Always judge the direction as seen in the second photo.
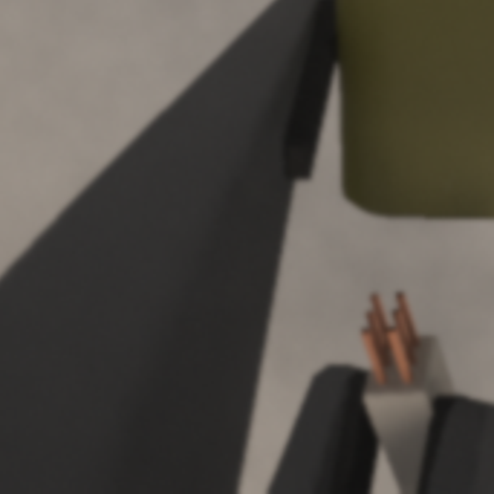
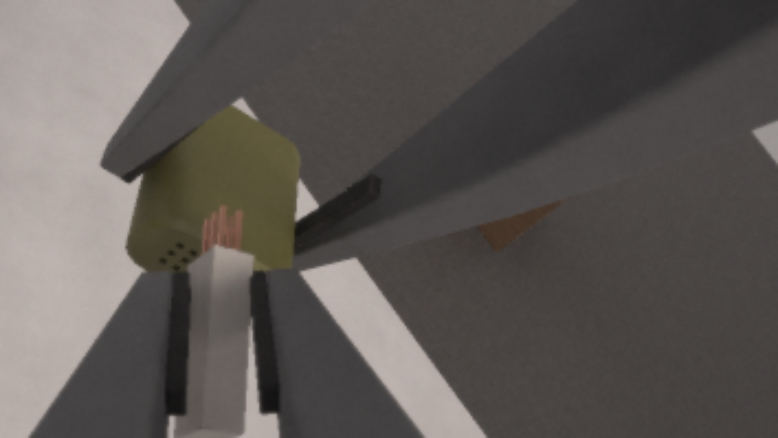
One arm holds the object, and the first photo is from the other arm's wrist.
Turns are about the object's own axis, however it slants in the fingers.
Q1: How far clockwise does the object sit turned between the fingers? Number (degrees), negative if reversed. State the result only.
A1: 28
